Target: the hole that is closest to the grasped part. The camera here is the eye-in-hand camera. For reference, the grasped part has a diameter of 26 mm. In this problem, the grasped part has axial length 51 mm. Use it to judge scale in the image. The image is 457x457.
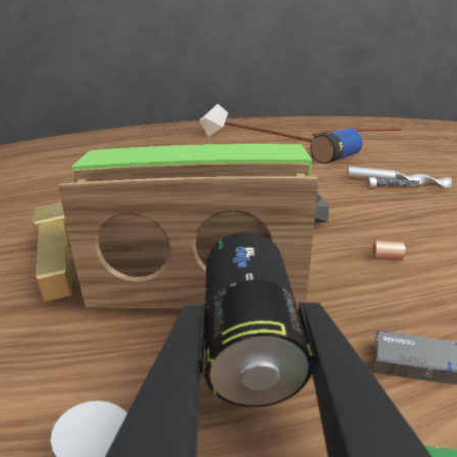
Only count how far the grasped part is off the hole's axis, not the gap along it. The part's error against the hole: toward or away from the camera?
Away
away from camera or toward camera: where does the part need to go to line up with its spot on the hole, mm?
toward camera, 1.7 mm
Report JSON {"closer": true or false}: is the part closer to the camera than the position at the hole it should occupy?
{"closer": false}
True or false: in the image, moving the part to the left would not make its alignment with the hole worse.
True
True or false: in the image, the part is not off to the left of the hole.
True
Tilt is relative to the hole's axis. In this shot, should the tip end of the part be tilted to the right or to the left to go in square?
It should be tilted to the right.
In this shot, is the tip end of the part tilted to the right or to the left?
It's tilted to the left.
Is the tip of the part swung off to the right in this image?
No.
